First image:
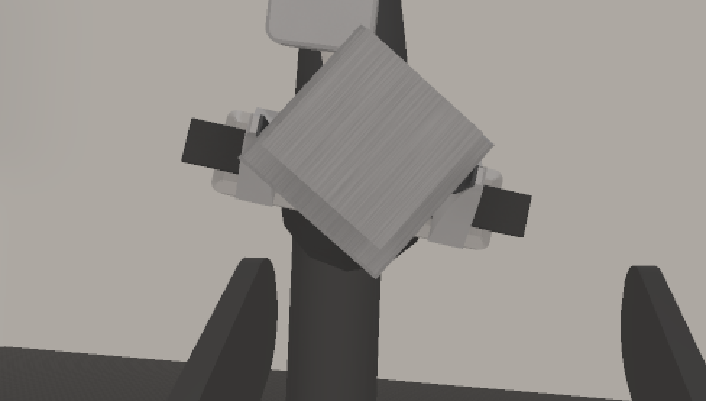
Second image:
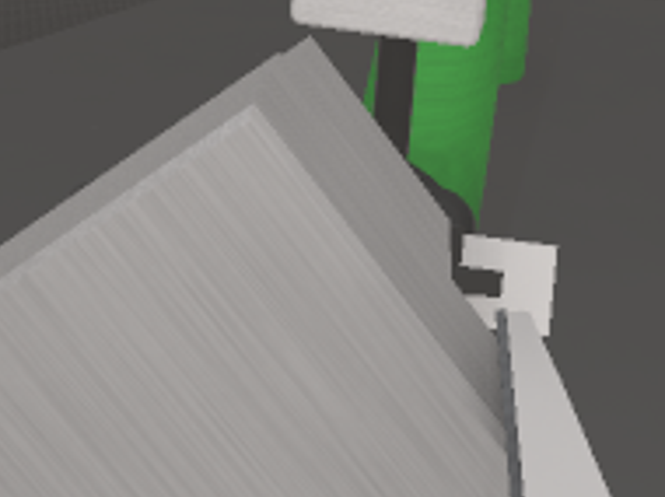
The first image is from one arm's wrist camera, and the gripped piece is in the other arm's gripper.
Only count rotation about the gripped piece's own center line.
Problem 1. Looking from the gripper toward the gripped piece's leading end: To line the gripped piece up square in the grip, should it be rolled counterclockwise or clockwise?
Clockwise

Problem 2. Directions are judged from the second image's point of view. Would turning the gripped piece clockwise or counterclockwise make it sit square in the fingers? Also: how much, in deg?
29° clockwise

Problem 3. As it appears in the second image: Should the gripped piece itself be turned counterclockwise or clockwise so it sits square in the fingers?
Clockwise
